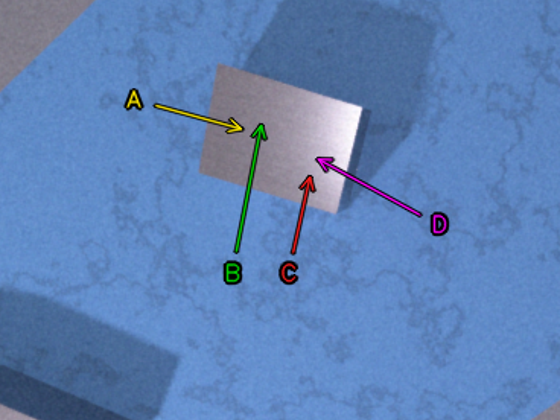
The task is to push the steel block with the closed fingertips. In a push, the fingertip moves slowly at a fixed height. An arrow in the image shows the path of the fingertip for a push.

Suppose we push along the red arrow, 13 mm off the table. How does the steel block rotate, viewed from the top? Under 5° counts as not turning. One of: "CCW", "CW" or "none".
CCW
